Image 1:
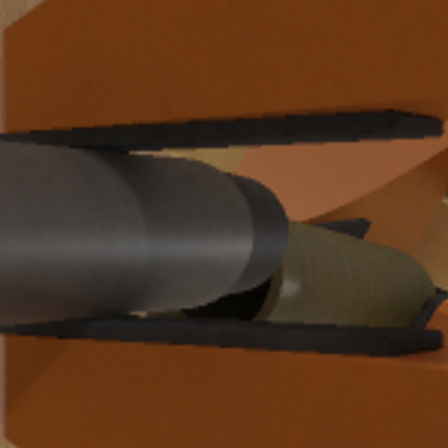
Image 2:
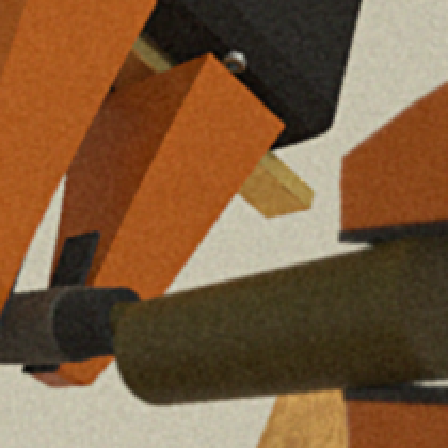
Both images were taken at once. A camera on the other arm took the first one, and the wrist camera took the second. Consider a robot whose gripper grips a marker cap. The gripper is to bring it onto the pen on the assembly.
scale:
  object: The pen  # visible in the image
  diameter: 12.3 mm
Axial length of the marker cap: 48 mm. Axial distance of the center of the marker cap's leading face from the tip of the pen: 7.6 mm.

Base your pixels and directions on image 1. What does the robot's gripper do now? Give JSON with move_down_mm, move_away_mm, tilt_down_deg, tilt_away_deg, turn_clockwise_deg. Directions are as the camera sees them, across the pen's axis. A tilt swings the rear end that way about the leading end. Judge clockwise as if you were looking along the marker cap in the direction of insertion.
{"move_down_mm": -4.0, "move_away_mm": -8.4, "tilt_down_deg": -6, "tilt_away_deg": 2, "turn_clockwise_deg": 0}
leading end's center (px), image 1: (205, 274)
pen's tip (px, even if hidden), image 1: (257, 233)
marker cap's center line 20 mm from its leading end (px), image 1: (282, 289)
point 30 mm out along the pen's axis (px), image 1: (360, 233)
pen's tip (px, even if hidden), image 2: (154, 317)
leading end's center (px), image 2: (155, 352)
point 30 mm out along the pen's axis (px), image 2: (313, 305)
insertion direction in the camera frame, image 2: [-0.64, 0.05, 0.77]
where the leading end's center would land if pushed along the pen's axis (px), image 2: (120, 353)
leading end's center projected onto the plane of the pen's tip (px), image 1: (174, 276)
